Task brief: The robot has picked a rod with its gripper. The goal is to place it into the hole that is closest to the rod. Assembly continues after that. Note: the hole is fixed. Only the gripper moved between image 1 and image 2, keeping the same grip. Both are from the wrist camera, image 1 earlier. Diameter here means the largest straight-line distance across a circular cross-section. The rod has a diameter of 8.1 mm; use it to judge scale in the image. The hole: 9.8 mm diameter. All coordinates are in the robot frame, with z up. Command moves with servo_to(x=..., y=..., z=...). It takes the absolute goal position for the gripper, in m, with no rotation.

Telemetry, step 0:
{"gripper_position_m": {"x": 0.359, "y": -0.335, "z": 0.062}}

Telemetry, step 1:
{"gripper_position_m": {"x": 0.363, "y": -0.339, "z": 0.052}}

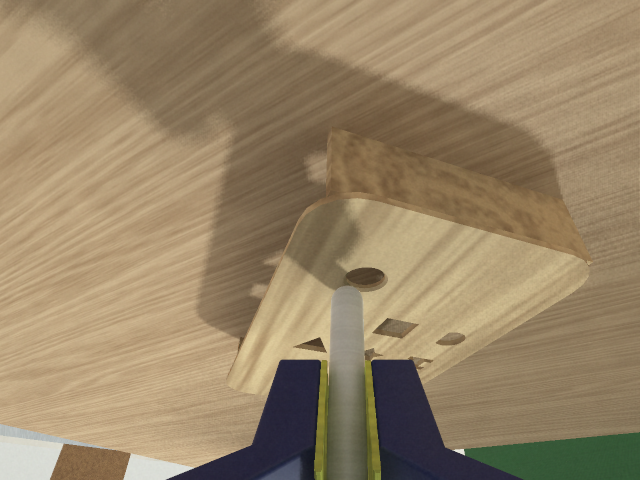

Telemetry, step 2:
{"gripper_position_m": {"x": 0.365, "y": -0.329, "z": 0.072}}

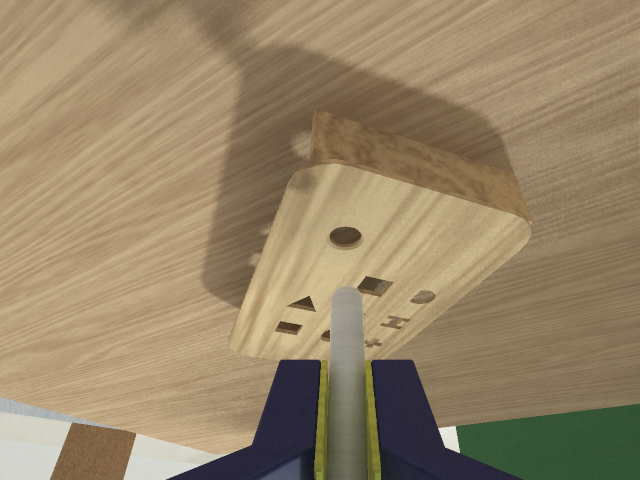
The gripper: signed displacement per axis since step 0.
{"x": 0.006, "y": 0.006, "z": 0.010}

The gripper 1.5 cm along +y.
servo_to(x=0.365, y=-0.314, z=0.072)

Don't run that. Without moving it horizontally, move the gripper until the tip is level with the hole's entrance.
servo_to(x=0.365, y=-0.329, z=0.052)
